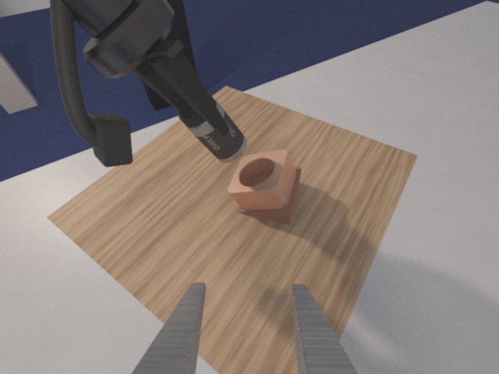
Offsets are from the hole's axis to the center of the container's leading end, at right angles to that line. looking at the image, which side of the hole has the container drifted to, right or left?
left

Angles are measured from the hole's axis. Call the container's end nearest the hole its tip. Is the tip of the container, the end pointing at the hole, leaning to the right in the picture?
Yes

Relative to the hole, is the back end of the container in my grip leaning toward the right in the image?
No

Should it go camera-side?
Yes.

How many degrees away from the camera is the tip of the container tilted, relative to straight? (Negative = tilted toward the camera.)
8°

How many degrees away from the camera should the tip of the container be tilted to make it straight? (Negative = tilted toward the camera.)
-8°

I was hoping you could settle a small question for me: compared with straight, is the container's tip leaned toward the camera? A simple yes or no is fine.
No
